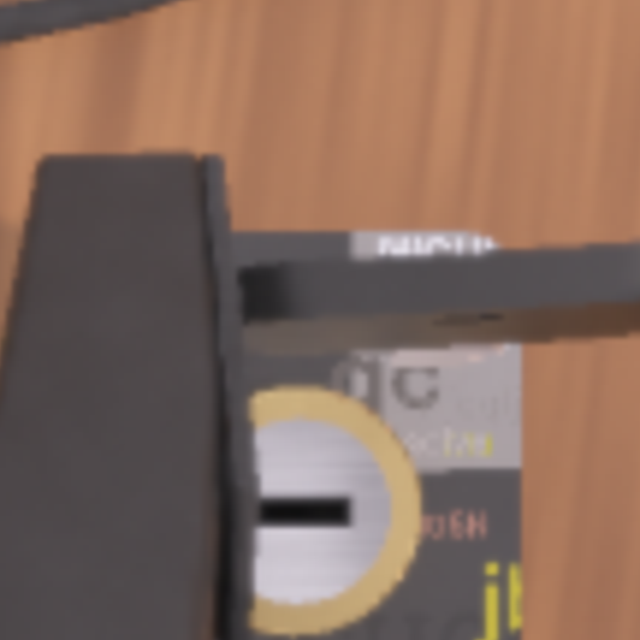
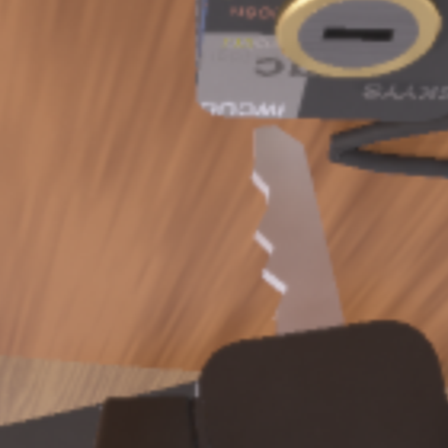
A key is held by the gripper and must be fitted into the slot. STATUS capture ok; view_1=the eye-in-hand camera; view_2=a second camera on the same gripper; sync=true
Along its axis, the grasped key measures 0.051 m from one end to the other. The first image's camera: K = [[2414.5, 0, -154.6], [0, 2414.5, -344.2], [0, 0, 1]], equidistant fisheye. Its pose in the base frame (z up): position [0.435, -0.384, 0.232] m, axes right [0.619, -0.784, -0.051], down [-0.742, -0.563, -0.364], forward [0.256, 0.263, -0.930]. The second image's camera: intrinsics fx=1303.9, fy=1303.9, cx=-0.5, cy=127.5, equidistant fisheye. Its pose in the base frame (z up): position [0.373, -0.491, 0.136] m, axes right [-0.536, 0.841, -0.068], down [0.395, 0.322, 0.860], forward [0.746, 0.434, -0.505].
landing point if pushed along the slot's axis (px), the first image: [428, 359]
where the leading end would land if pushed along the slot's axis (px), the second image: [262, 85]
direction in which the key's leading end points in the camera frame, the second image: [-0.09, -0.85, 0.52]
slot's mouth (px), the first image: [298, 511]
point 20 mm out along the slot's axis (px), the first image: [339, 504]
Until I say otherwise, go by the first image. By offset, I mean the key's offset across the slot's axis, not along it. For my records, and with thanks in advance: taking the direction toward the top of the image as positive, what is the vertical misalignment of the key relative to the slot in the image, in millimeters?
+10.8 mm
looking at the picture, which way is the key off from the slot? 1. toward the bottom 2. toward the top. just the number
2
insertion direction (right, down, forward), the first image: [0.05, 0.36, 0.93]
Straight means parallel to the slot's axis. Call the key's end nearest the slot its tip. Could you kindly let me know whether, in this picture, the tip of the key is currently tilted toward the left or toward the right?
The tip is tilted toward the right.
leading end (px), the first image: [443, 352]
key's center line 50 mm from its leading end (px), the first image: [472, 282]
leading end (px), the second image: [264, 131]
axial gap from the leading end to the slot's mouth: 6.1 mm
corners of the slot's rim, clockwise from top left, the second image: [324, 26], [395, 29], [391, 41], [321, 39]
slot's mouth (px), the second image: [358, 34]
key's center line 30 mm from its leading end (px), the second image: [317, 376]
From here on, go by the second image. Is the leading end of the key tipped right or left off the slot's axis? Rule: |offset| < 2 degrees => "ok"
left
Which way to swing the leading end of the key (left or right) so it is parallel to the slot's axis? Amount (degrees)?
right, 9 degrees
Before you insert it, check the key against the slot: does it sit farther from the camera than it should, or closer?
Farther
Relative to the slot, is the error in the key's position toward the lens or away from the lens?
Away from the lens
